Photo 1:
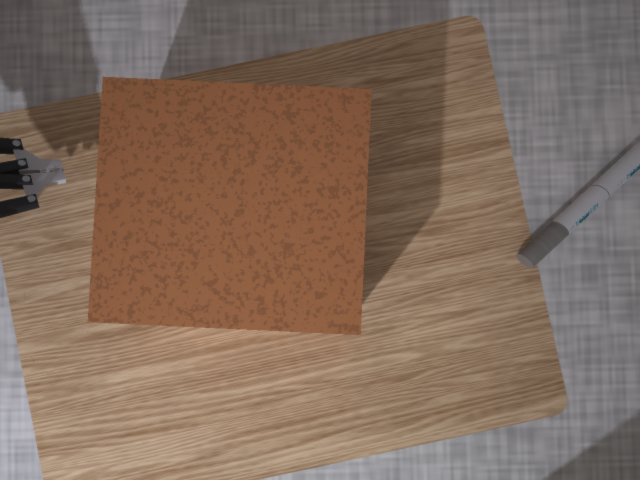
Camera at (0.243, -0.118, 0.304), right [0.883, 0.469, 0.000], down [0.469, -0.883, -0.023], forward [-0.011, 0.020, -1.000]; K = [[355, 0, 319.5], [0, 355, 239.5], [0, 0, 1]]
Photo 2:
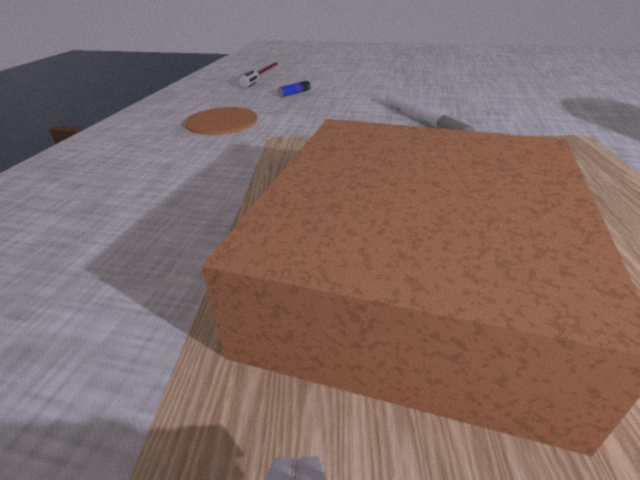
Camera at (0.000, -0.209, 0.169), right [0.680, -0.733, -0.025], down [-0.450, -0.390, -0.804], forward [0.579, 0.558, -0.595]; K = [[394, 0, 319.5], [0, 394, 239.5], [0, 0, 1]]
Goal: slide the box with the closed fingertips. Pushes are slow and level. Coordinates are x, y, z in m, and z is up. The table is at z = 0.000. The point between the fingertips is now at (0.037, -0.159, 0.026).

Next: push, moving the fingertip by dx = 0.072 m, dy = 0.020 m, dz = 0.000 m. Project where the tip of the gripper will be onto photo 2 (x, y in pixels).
(375, 320)

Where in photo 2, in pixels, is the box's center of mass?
(417, 234)

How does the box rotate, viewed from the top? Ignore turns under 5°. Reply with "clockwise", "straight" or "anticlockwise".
straight

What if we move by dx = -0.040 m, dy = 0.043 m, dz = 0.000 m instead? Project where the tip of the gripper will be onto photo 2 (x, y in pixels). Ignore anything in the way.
(128, 473)

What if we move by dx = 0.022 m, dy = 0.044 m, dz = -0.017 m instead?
(267, 380)

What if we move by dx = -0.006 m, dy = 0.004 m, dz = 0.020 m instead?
(271, 446)

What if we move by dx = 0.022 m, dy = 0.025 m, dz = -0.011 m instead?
(294, 400)
